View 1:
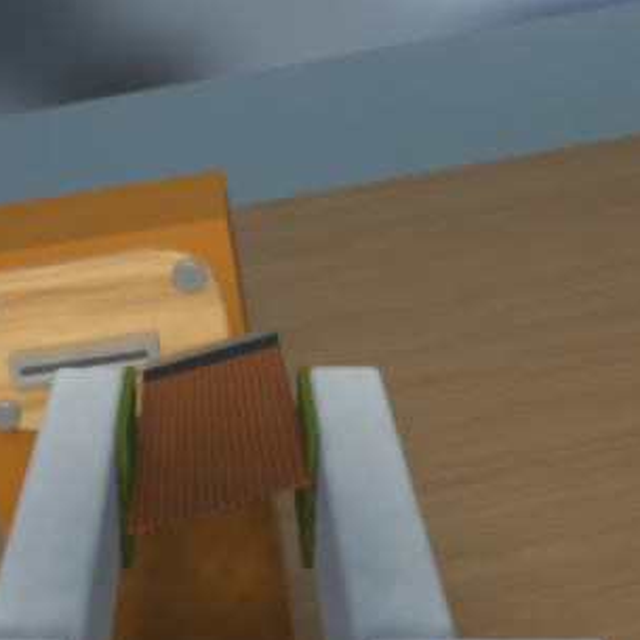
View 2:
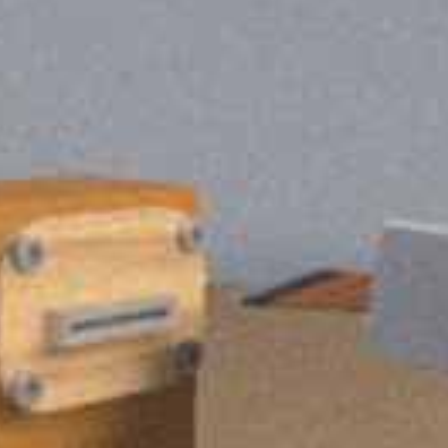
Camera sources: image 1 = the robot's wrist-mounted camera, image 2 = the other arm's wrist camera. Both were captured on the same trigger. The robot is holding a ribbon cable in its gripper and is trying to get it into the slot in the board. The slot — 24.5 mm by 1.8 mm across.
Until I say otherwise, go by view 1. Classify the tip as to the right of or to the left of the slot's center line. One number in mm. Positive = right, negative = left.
22.2
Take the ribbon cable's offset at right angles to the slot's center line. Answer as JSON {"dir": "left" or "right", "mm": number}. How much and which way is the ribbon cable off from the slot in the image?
{"dir": "right", "mm": 22.2}
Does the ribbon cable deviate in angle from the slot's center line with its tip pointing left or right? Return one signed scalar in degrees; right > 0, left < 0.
0
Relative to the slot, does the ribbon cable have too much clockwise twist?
No.
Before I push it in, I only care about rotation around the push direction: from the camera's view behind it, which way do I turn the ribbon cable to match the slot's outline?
Clockwise
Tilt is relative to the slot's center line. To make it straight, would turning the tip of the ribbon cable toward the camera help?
Yes
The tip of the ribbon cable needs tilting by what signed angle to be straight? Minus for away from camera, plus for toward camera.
+5°
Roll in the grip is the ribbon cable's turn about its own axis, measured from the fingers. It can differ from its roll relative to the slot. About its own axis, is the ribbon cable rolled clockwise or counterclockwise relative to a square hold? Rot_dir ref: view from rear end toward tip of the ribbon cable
Counterclockwise
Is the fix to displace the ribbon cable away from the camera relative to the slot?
Yes
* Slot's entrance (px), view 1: (83, 364)
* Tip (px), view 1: (210, 346)
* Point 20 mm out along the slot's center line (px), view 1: (71, 414)
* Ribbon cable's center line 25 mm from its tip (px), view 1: (213, 400)
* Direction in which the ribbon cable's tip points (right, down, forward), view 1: [-0.01, -0.32, 0.95]
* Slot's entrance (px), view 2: (123, 320)
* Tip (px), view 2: (264, 286)
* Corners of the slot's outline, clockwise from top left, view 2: (71, 324), (171, 307), (171, 317), (71, 334)
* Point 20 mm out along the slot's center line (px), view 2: (210, 338)
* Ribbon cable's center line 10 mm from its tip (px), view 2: (310, 288)
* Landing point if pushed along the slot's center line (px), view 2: (217, 278)
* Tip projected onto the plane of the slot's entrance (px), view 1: (210, 321)
